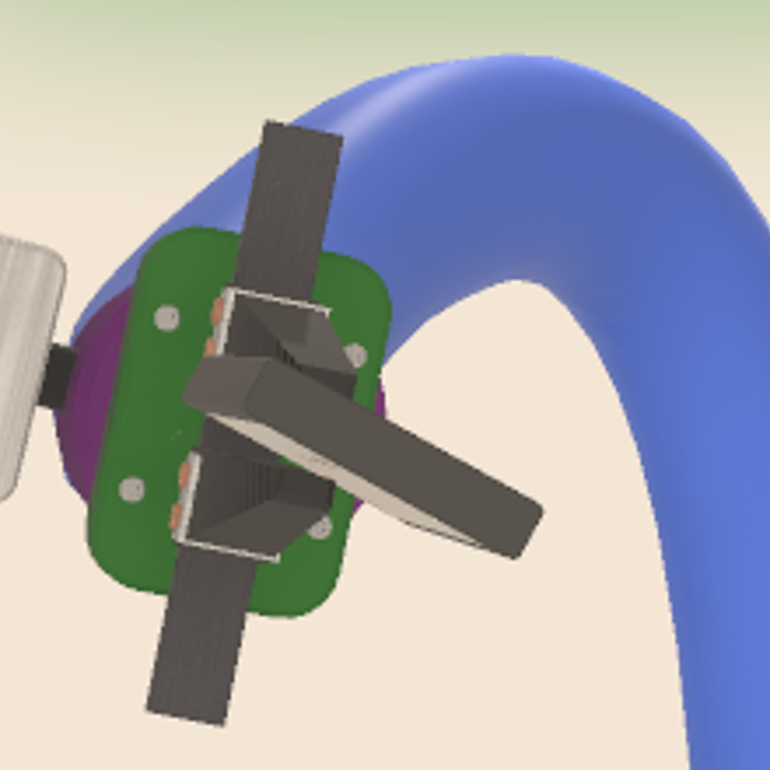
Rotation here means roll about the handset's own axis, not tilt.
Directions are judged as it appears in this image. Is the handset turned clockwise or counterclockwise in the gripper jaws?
clockwise
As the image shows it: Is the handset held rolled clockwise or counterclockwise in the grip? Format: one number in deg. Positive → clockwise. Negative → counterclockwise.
17
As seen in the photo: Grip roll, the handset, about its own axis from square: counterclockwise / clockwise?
clockwise
